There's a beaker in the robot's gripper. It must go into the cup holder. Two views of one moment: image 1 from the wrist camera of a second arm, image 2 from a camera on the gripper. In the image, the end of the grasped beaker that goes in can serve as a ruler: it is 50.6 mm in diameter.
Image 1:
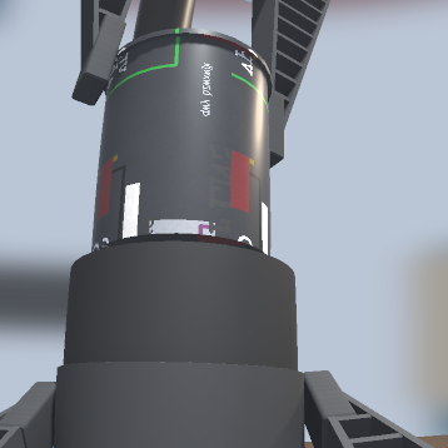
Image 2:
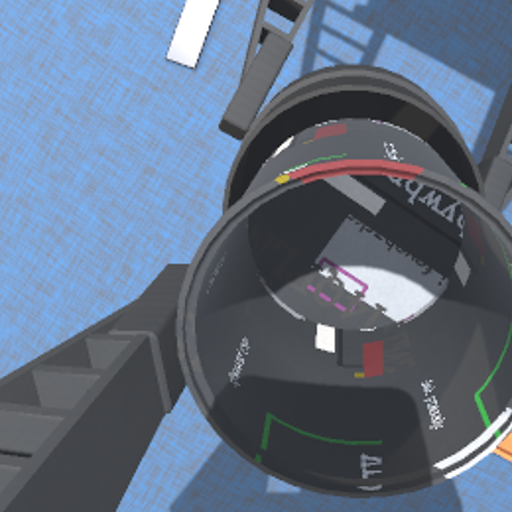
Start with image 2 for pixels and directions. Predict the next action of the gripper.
It's lined up and straight, so push it straight in.
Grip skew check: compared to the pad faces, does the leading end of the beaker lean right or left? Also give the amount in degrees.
Left, 7°
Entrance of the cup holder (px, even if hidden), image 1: (182, 280)
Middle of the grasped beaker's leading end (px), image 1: (180, 266)
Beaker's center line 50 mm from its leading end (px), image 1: (186, 117)
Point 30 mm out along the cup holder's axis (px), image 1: (185, 183)
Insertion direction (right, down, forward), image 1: [0.00, 0.96, -0.29]
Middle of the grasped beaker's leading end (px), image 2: (355, 229)
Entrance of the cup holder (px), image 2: (355, 218)
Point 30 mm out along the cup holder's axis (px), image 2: (357, 258)
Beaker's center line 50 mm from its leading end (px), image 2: (362, 312)
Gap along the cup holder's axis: 4.6 mm
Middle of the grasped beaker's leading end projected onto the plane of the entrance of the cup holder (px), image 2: (355, 224)
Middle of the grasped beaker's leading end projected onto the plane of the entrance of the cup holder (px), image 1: (180, 281)
